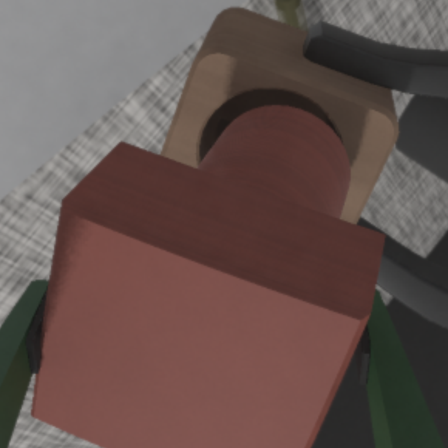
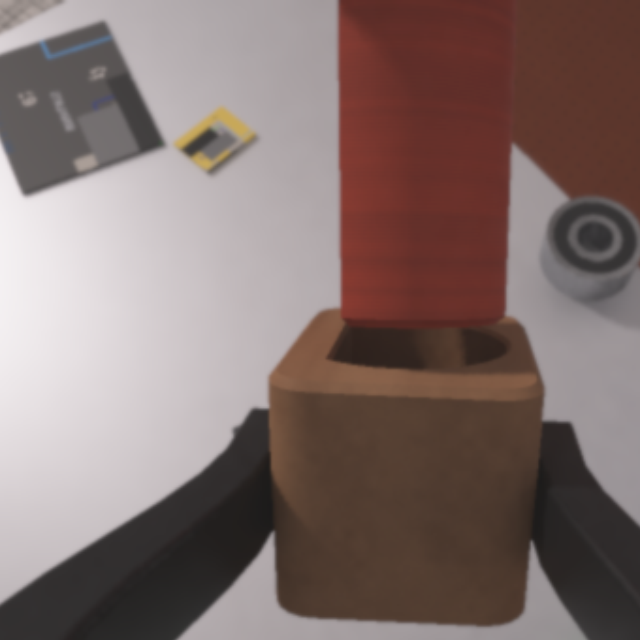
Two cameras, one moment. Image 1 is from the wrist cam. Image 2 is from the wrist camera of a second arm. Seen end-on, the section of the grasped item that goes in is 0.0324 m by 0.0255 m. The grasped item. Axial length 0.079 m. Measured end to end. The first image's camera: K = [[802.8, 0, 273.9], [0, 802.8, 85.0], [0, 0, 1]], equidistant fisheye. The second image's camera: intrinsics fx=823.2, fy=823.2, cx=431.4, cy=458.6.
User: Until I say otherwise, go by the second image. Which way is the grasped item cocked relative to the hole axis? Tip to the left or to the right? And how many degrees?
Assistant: 1 deg right
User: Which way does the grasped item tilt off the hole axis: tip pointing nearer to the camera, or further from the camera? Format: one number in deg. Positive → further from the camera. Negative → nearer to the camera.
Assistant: -9
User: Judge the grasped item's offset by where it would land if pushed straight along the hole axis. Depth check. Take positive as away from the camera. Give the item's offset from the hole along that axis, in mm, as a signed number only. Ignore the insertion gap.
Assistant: -3.4
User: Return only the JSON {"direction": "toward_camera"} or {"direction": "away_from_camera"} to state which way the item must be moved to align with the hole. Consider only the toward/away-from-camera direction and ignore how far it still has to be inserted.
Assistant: {"direction": "away_from_camera"}
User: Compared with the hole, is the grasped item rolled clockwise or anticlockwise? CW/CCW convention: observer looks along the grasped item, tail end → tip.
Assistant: Anticlockwise
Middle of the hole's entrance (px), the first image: (269, 156)
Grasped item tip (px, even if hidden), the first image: (282, 168)
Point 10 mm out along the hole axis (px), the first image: (266, 175)
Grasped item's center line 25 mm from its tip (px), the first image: (257, 217)
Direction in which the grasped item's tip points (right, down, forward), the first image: [0.21, -0.31, 0.93]
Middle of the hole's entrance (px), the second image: (403, 339)
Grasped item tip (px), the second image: (403, 320)
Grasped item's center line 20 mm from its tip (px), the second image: (404, 188)
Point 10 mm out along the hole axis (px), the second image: (404, 278)
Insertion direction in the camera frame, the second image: [-0.04, 0.93, 0.37]
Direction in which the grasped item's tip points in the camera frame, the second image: [-0.02, 0.97, 0.23]
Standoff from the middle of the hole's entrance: 3.9 mm
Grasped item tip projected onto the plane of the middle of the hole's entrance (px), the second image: (402, 344)
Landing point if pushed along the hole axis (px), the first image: (283, 161)
